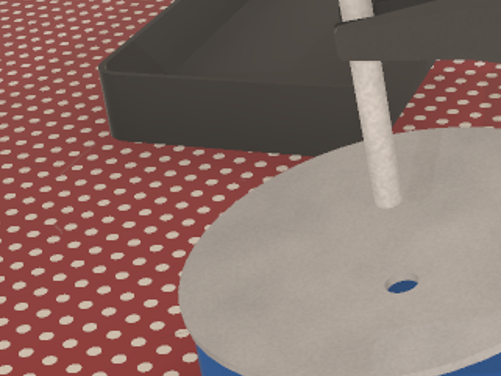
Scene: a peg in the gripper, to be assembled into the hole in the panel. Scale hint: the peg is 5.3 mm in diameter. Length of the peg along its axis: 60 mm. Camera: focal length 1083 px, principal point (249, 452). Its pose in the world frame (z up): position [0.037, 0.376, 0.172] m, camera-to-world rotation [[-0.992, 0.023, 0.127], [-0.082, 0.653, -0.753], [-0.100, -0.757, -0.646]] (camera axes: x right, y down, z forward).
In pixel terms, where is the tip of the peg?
(388, 200)
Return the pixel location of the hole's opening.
(401, 282)
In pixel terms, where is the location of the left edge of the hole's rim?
(384, 286)
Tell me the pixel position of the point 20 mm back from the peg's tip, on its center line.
(372, 101)
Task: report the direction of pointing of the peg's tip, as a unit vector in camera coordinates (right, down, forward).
[0.23, 0.73, 0.64]
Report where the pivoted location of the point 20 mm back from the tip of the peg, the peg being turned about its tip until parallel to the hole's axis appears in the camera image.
(367, 102)
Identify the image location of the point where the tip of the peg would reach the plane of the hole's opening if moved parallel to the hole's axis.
(405, 277)
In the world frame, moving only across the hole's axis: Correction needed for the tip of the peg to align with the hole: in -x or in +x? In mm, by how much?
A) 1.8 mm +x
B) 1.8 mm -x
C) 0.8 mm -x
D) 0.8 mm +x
D
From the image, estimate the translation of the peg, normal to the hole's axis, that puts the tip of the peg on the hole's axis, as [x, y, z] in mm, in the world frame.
[0.8, 1.4, -0.2]
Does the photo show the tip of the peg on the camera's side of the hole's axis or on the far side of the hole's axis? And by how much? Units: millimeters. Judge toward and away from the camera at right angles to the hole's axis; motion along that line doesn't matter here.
1.3 mm to the far side
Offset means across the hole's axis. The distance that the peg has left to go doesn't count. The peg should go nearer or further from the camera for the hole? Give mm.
Nearer, 1.3 mm.
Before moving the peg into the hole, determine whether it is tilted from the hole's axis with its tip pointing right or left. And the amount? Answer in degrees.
2.2° left
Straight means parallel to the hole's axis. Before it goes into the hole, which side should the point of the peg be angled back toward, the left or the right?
It should be angled back toward the right.
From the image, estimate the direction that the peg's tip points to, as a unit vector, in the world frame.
[-0.13, -0.02, -0.99]
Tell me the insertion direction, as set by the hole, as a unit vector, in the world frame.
[-0.17, -0.04, -0.99]
